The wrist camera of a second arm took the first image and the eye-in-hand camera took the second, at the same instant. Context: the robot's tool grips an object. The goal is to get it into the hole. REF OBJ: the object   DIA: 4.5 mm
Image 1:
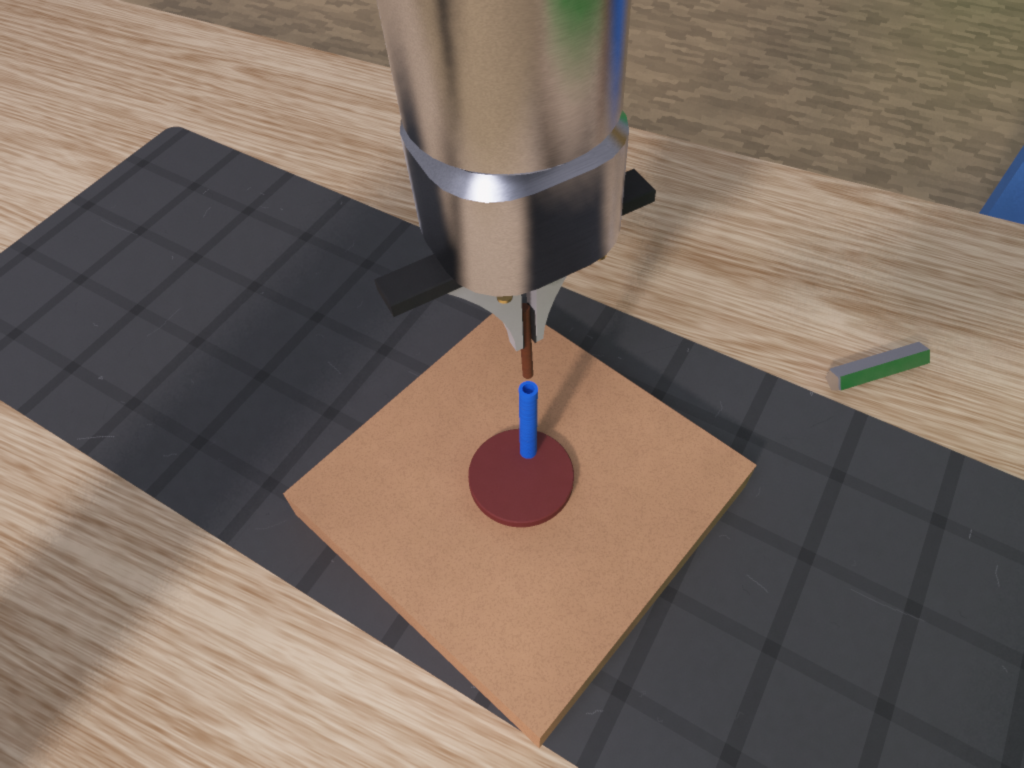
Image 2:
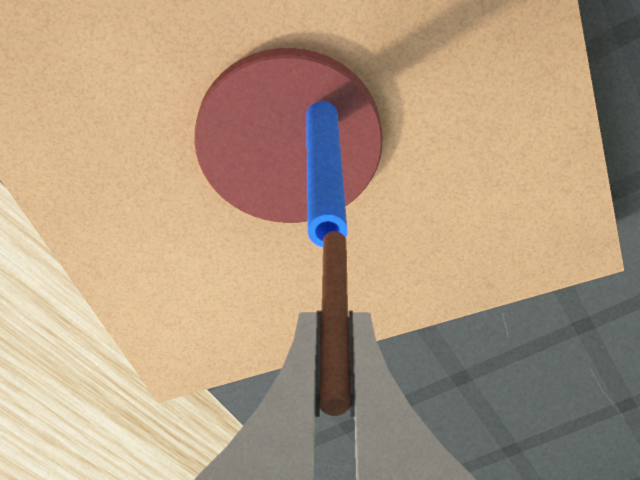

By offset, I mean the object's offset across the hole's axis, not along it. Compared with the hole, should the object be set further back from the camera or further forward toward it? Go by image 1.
Further forward

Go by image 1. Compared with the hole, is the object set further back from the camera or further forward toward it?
Further back

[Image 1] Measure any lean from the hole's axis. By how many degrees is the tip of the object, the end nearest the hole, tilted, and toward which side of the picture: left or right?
2° to the right
